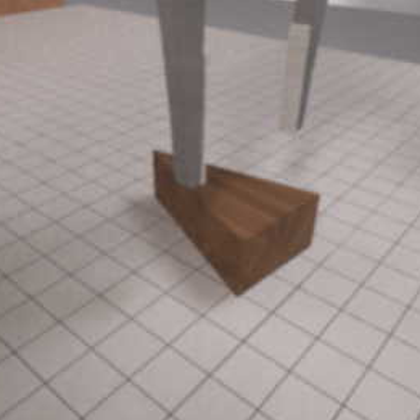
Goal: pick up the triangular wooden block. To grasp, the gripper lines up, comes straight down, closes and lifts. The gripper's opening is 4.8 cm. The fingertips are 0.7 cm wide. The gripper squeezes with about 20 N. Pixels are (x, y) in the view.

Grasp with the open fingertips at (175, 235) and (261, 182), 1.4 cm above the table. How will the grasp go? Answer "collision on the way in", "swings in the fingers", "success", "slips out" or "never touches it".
success
